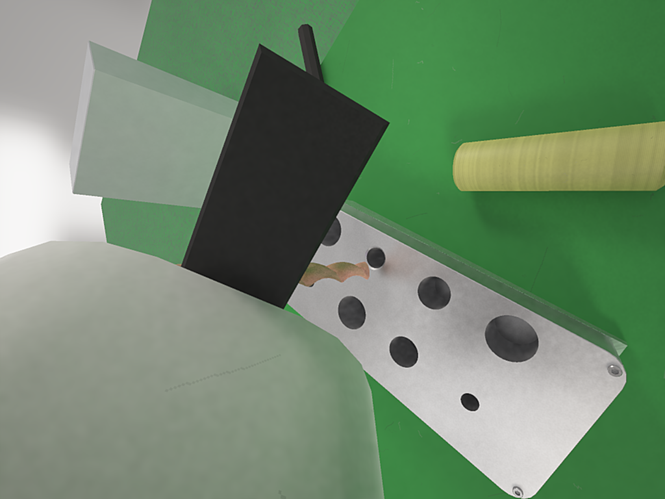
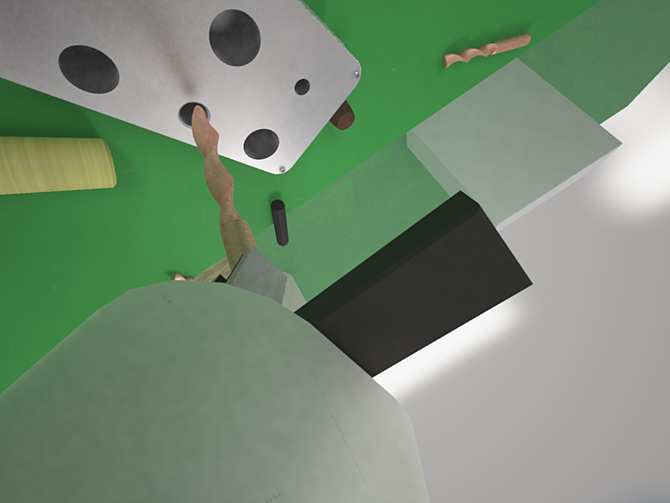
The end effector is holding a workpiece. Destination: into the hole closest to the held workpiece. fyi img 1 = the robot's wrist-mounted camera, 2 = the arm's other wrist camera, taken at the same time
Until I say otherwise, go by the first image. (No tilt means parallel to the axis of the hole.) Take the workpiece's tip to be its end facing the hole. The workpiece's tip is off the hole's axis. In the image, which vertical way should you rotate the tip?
Up
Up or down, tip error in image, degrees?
Down 3°
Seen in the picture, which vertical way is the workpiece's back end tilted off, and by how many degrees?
Up, 3°
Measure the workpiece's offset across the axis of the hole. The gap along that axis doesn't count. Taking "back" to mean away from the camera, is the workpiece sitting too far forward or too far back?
too far back
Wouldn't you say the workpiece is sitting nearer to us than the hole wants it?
No
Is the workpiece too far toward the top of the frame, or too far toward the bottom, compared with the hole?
Too far toward the bottom
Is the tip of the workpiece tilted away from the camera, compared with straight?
Yes
